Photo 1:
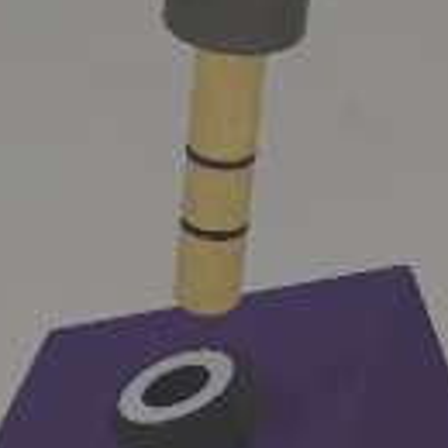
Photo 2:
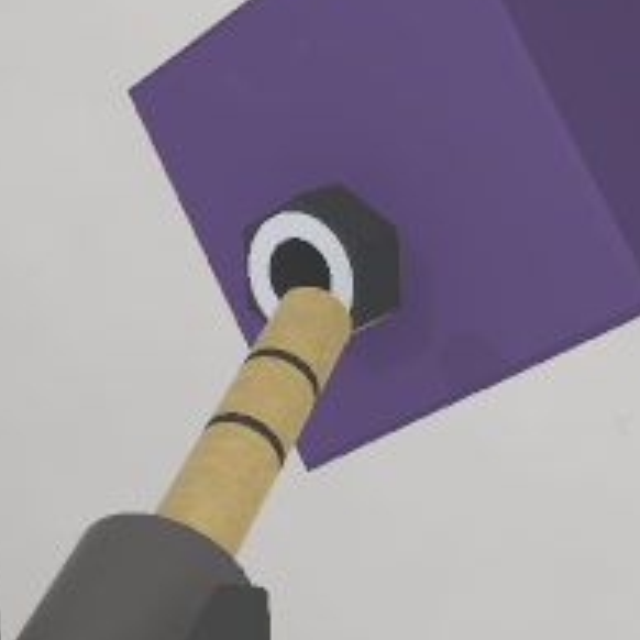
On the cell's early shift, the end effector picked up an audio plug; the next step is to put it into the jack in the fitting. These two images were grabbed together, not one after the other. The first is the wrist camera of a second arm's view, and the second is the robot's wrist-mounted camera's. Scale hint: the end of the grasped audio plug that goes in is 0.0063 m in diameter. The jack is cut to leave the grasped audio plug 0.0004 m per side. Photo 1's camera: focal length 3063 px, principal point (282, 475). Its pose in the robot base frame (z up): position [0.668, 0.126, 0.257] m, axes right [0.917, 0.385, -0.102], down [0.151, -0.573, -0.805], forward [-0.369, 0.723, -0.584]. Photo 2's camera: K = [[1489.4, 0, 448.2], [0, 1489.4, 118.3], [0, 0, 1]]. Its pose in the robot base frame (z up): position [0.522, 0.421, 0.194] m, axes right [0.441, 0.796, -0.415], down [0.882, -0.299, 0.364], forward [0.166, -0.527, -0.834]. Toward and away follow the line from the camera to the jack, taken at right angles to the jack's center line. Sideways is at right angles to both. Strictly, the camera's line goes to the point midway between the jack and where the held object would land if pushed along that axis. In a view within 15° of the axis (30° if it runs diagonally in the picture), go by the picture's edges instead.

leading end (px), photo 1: (205, 304)
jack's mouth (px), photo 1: (176, 386)
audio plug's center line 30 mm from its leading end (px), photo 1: (234, 21)
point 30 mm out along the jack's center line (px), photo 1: (57, 116)
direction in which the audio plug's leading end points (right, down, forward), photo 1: [-0.10, 0.81, 0.58]
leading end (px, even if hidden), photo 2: (319, 311)
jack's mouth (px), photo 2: (300, 276)
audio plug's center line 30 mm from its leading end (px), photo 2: (166, 585)
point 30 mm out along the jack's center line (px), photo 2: (36, 377)
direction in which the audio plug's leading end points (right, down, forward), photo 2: [0.26, -0.49, 0.83]
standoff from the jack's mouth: 5.4 mm
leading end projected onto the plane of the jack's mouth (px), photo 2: (357, 294)
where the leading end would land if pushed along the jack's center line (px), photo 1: (225, 350)
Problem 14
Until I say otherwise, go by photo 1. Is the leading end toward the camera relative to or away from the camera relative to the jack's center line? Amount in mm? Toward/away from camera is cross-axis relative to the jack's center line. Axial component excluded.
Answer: away, 2.7 mm
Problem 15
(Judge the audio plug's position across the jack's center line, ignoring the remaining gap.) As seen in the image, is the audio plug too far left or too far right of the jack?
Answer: Too far right
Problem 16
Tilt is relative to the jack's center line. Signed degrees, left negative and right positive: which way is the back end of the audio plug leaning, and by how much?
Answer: +23.9°
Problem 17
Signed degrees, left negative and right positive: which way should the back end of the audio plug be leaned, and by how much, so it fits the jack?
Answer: -23.9°
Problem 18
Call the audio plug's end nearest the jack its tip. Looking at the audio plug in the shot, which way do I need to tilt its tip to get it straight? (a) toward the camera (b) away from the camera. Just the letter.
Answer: a
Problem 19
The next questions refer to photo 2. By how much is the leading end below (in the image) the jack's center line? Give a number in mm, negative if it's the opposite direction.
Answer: 3.3
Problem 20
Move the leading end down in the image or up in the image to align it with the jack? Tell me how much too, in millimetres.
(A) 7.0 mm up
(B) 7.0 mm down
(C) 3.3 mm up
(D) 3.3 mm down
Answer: C
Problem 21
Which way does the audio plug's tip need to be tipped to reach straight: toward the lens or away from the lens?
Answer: Toward the lens, by 5.9°.
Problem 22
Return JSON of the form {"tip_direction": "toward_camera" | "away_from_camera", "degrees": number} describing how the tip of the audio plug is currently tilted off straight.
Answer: {"tip_direction": "away_from_camera", "degrees": 5.9}
